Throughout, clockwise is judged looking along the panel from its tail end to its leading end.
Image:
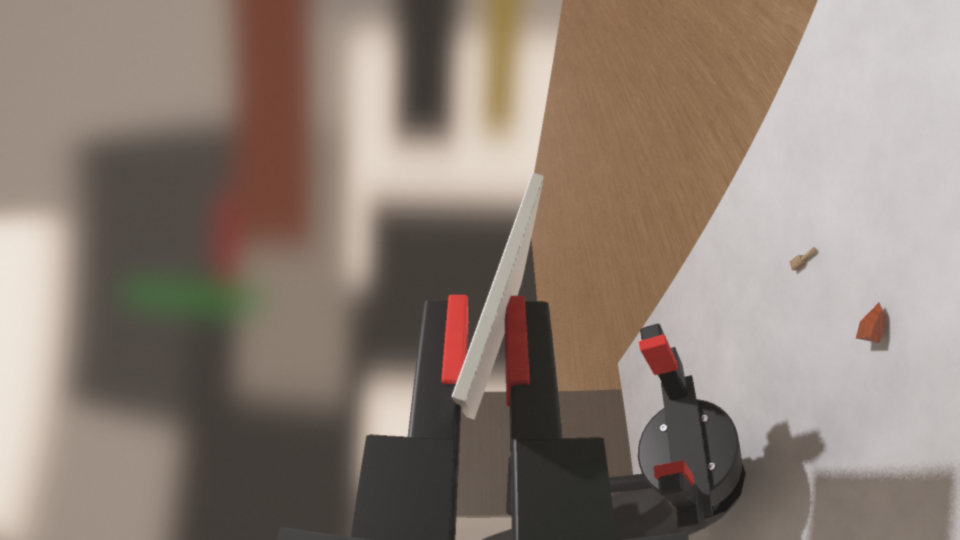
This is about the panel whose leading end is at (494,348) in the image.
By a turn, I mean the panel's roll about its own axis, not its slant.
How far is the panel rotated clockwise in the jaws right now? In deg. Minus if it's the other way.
18
